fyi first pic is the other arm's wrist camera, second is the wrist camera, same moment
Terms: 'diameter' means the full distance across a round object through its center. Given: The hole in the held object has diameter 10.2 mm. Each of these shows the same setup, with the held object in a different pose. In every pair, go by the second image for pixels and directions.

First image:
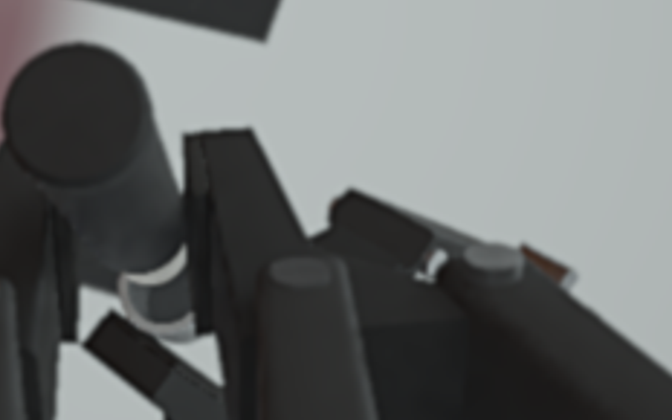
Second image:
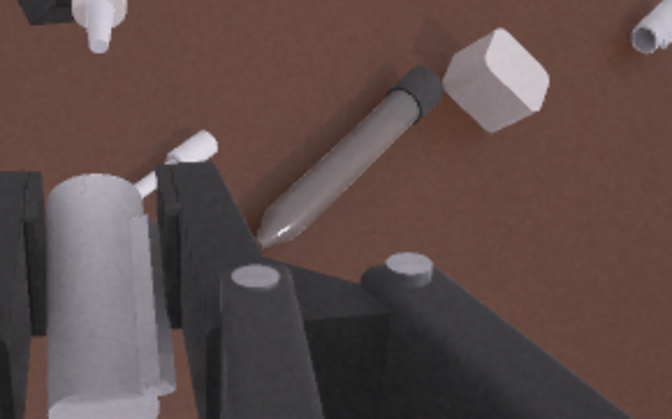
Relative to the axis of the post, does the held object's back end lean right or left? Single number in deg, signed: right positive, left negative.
3
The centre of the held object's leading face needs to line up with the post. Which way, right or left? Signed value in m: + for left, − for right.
-0.0005
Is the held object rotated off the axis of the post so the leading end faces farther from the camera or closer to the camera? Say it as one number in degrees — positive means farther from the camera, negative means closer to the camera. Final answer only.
-2
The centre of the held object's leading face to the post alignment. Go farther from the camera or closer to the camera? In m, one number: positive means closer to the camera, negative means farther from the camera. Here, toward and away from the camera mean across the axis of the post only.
0.0017
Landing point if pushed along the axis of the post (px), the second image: (95, 54)

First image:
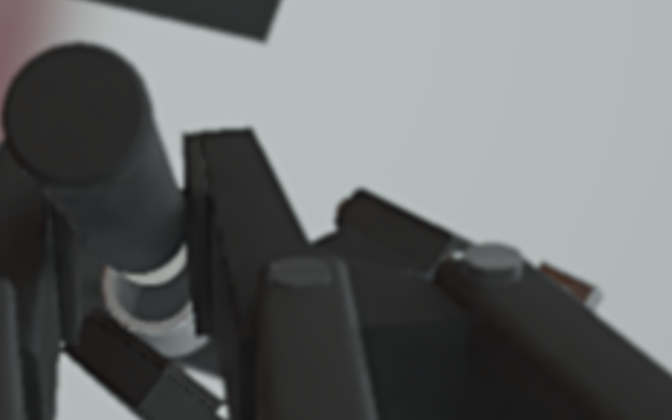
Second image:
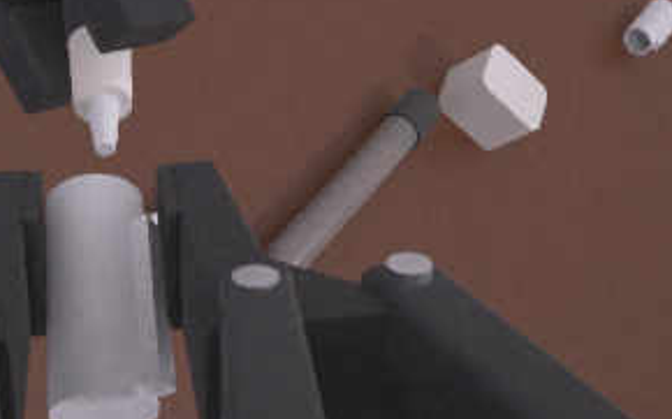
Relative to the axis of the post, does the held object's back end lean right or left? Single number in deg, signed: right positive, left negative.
0
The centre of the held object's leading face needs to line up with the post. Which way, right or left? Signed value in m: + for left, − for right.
-0.0019
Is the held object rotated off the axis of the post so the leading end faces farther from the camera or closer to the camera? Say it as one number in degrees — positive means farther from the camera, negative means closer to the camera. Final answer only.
0
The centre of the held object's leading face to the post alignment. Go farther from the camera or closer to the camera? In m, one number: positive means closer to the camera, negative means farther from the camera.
0.0001
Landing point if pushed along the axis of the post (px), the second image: (91, 150)
